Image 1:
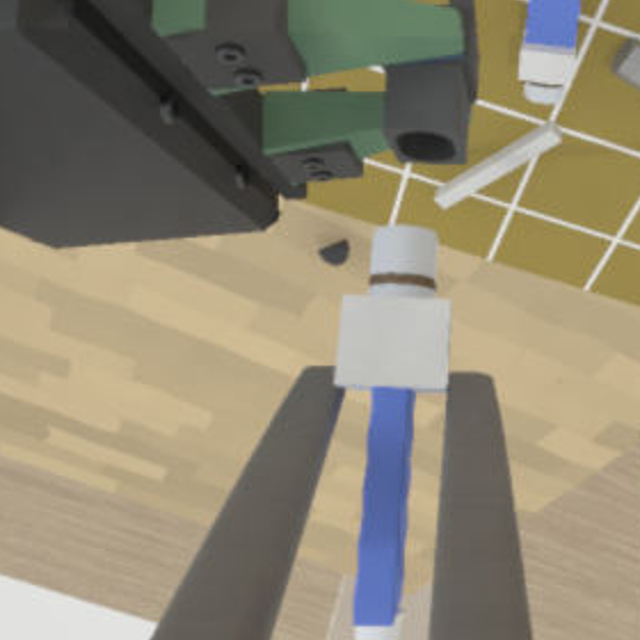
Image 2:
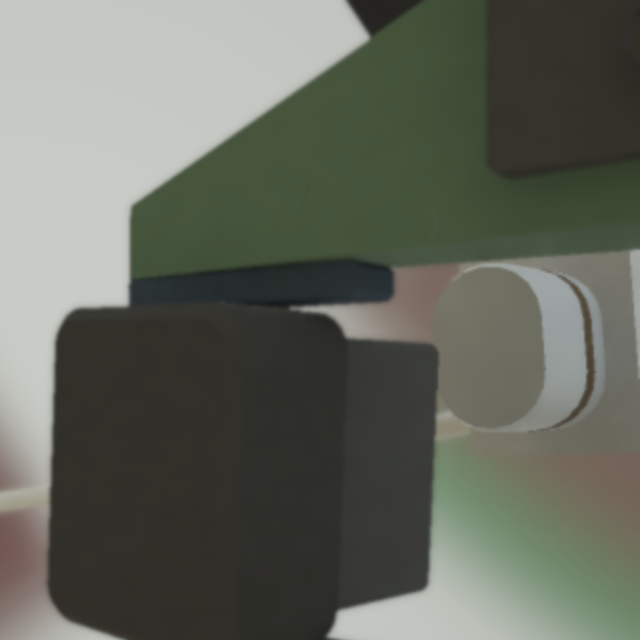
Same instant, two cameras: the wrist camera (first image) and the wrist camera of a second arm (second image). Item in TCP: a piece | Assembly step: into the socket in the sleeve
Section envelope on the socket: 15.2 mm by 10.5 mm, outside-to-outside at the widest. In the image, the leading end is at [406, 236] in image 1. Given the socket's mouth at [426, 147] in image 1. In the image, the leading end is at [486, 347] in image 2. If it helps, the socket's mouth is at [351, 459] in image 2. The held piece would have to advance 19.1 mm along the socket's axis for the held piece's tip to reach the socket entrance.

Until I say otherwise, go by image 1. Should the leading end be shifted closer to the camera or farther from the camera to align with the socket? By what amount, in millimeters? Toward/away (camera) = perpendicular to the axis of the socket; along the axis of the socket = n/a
Farther, 9 mm

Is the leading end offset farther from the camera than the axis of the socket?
No

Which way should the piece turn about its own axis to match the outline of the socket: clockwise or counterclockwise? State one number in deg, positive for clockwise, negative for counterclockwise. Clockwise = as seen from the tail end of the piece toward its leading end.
-6

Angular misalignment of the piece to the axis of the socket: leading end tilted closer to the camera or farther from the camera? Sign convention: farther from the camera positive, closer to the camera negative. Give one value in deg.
0

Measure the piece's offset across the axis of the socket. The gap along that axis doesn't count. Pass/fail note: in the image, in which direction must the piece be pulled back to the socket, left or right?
Right

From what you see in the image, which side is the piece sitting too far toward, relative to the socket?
The left
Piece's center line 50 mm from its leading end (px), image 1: [381, 578]
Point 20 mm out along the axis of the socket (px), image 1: [418, 254]
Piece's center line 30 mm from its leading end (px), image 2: [623, 355]
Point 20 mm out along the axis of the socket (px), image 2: [481, 450]
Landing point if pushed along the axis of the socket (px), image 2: [362, 339]
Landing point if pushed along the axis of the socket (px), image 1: [415, 128]

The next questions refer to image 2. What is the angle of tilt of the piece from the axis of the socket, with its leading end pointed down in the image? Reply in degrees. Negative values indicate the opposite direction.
0
